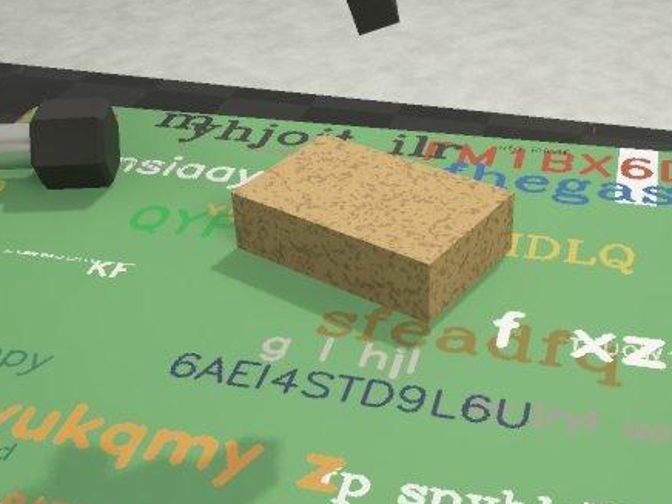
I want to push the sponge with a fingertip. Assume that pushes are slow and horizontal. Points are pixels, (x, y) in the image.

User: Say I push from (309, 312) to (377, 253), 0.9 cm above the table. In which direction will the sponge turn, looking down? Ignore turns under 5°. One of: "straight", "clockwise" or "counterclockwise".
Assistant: counterclockwise
